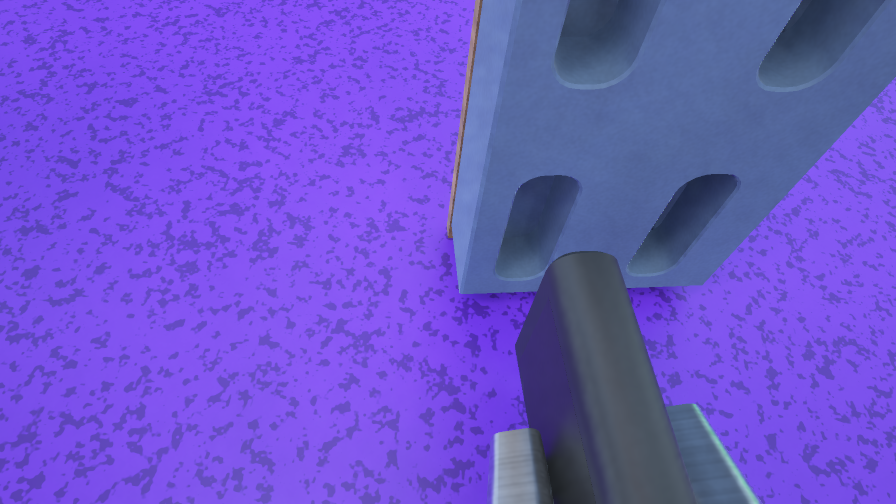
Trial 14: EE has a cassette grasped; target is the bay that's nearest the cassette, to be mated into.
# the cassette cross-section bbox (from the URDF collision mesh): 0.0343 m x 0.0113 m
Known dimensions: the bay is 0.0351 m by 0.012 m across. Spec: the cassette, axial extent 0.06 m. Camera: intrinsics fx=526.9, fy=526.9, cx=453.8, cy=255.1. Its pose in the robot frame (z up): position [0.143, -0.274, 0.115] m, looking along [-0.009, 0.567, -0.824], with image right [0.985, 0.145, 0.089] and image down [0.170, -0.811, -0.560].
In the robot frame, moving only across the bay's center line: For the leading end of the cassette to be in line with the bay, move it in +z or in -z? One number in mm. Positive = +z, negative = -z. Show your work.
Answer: Move right ≈ -1.8 mm, along [0.91, 0.22, 0.34]
Move away from the camera ≈ 6.5 mm, along [0.33, 0.08, -0.94]
z: -1.8 × 0.34 + 6.5 × -0.94 = -6.7 mm
Final answer: -6.7
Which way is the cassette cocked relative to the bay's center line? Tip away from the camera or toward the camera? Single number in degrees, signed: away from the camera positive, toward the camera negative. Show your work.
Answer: Tip at (559,305)
30 mm back along its center line: (603,489)
If it were straight, that would be at (601,490)
The difference has a component of 0.7 px toward the camera
At about 1.09 px/mm, that's 0.7 / 1.09 = 0.6 mm
Its rear end leans asin(0.6 / 30) = 1° that way, so its tip points away from the camera
Final answer: 1
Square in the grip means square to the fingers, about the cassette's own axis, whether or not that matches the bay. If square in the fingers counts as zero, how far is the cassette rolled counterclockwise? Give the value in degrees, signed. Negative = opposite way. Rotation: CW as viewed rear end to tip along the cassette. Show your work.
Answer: Across its tip, its midline runs from (533,306) to (584,304)
Square in the fingers, that would run from (533,310) to (585,300)
So it's rolled about 17° clockwise
Final answer: -17
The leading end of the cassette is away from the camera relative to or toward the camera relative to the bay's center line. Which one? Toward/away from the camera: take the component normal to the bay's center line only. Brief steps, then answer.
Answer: Tip at (559,305), bay at (533,235)
Gap along the axis ≈ 20.0 mm
Pushed straight in, it lands at (538,214)
Its miss has a component of 18.8 px toward the camera
Scale that way ≈ 2.89 px/mm
Offset = 18.8 / 2.89 = 6.5 mm
Final answer: Toward
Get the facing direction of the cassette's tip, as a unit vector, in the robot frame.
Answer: [-0.24, 0.97, -0.02]
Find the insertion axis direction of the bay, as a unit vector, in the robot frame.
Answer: [-0.24, 0.97, 0.00]
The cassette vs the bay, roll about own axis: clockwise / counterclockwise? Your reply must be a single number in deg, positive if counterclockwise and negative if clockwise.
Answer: 0
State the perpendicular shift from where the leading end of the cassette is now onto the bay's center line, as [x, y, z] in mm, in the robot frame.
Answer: [0.5, 0.1, -6.8]
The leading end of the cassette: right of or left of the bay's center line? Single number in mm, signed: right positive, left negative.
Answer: 1.8
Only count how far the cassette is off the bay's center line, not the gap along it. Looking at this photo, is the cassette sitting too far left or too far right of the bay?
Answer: It's sitting too far right.
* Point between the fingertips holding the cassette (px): (595,442)
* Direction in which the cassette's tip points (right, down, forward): [-0.09, -0.82, 0.57]
